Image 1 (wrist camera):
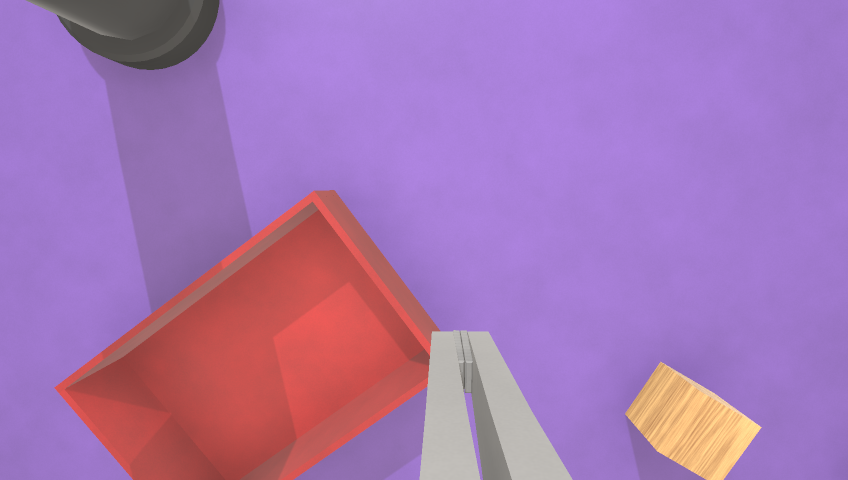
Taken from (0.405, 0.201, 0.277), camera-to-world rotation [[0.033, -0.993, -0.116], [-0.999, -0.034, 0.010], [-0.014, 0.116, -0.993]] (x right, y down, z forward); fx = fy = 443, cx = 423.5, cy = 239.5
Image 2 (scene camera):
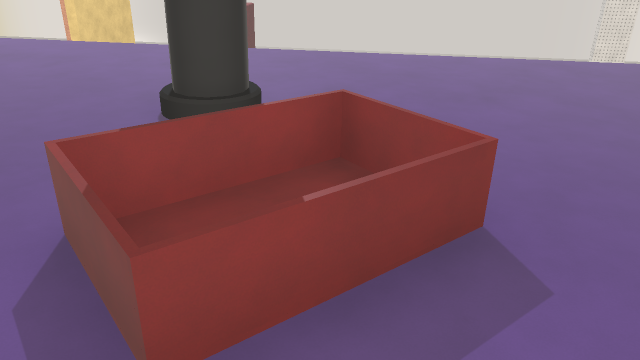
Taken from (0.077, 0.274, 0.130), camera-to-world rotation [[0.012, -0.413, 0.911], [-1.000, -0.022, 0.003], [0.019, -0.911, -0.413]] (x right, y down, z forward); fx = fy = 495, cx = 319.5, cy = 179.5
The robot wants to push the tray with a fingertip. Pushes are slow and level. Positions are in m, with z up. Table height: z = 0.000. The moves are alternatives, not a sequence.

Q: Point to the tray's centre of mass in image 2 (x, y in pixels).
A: (279, 200)

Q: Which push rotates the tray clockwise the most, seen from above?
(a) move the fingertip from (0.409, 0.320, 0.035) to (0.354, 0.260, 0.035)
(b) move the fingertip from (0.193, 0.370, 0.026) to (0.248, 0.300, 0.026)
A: (a)

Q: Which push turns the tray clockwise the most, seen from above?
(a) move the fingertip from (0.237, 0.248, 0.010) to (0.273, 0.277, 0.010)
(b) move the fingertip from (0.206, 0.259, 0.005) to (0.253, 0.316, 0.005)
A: (b)

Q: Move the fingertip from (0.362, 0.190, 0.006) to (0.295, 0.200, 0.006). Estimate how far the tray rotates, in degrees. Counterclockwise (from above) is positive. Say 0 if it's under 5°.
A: -19

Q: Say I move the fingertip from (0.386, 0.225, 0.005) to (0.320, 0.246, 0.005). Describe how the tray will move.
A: It slides, and turns clockwise by about 15° (seen from above).

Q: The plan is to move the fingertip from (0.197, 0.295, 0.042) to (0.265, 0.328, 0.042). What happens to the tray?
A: It slides, and turns clockwise by about 25° (seen from above).

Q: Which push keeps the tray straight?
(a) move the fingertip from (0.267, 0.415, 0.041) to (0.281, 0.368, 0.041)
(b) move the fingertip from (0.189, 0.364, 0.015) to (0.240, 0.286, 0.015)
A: (a)

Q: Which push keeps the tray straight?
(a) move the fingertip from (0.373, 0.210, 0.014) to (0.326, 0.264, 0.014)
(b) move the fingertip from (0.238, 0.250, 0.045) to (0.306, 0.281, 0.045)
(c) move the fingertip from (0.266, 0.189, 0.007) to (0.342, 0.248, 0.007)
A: (a)

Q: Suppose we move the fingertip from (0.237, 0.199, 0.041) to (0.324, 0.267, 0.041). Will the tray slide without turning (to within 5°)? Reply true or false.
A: false

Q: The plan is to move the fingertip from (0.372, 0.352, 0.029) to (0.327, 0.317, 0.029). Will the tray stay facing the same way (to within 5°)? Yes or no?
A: Yes

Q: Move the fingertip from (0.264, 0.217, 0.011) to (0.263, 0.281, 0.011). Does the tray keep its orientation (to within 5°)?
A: No.
